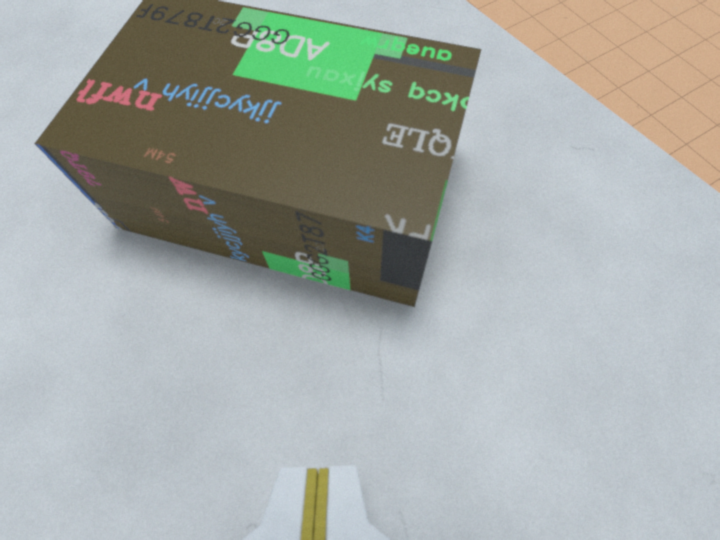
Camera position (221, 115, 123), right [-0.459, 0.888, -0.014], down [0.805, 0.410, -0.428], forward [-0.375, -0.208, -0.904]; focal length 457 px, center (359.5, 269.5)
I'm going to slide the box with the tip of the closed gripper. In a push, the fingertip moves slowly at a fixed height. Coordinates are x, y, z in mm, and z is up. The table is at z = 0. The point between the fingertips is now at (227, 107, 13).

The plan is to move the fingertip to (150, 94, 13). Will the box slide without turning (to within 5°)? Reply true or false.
false

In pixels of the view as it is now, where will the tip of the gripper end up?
(413, 206)

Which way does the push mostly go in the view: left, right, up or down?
up

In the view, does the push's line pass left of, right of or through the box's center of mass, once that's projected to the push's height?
Right of it

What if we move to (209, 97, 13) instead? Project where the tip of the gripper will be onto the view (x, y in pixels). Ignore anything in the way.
(321, 398)

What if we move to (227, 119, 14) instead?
(371, 524)
